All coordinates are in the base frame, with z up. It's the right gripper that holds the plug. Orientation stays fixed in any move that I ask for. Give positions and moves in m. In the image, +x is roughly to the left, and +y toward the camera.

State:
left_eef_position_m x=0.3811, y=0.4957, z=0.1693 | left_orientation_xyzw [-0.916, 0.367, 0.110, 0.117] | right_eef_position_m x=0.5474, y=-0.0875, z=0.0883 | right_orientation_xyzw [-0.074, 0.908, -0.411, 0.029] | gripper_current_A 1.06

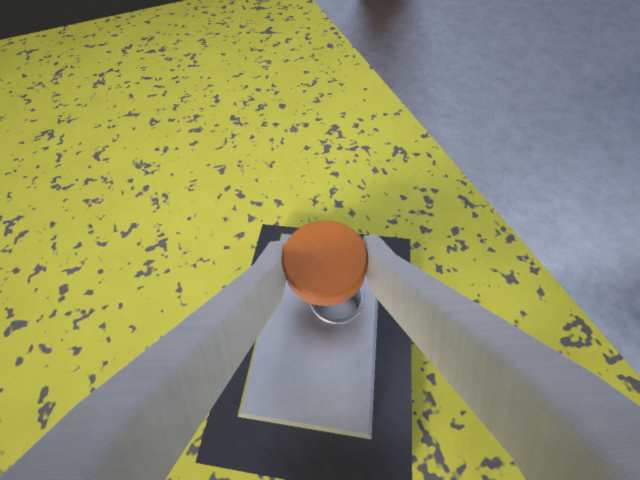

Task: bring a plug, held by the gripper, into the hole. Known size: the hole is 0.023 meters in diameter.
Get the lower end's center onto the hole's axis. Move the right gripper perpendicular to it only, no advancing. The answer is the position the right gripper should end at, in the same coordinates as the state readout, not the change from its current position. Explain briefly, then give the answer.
Now at x=0.5474, y=-0.0875, z=0.0883
Move by x=-0.0045, y=-0.0005, z=0.0000
x: 0.5474 - 0.0045 = 0.5429
y: -0.0875 - 0.0005 = -0.0880
z: 0.0883 + 0.0000 = 0.0883
Final answer: x=0.5429, y=-0.0880, z=0.0883
